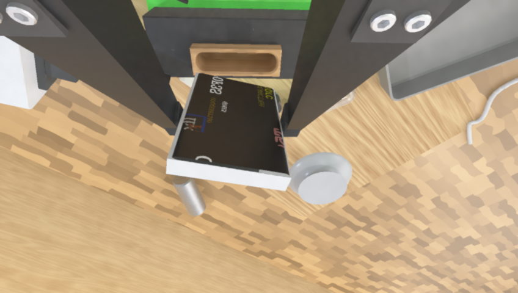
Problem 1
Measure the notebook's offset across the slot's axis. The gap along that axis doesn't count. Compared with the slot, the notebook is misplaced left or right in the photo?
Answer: Right
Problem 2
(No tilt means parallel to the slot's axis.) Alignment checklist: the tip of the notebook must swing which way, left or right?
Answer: right
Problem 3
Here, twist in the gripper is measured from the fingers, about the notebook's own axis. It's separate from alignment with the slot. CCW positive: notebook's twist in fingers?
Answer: -13.1°
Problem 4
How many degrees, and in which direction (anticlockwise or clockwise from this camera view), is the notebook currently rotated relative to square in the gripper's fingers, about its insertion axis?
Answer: 13.1°, clockwise
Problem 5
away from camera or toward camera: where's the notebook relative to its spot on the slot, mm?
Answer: away from camera, 10 mm
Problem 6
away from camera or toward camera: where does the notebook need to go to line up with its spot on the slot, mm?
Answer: toward camera, 10 mm
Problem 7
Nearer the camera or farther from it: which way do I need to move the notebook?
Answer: Nearer the camera.
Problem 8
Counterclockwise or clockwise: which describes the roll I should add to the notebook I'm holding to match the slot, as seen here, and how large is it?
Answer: Counterclockwise, 13.1°.
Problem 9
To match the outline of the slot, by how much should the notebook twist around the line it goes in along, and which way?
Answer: Anticlockwise, 13.1°.
